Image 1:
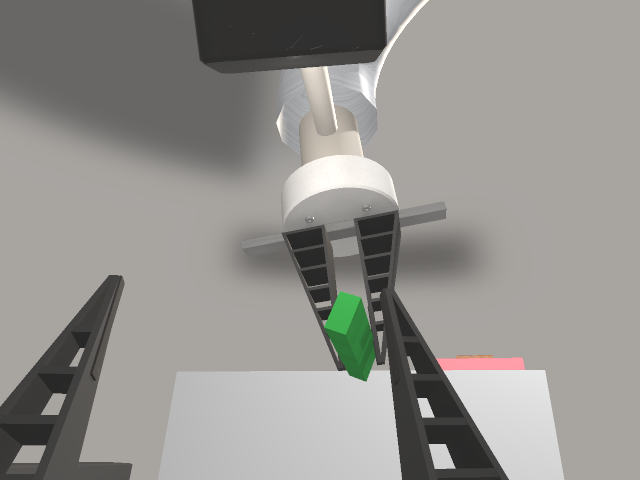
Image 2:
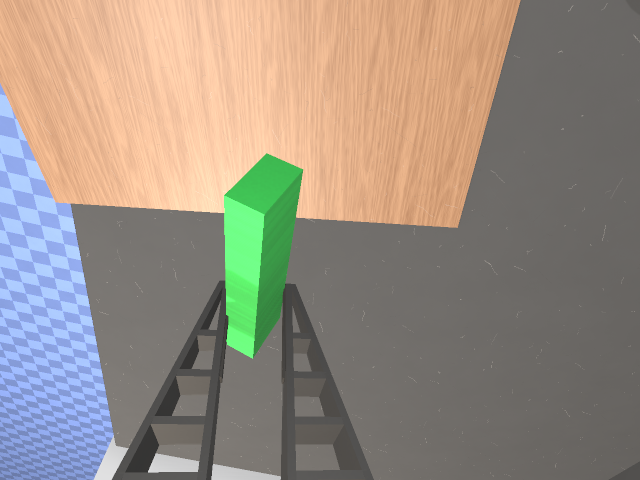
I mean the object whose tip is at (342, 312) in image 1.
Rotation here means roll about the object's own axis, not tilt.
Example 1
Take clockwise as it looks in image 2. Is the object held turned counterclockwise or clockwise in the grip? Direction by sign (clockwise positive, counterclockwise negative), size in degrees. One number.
29

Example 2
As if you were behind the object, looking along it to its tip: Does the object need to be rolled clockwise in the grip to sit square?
yes

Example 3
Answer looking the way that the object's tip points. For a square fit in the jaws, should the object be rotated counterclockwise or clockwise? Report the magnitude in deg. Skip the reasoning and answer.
clockwise, 29 deg
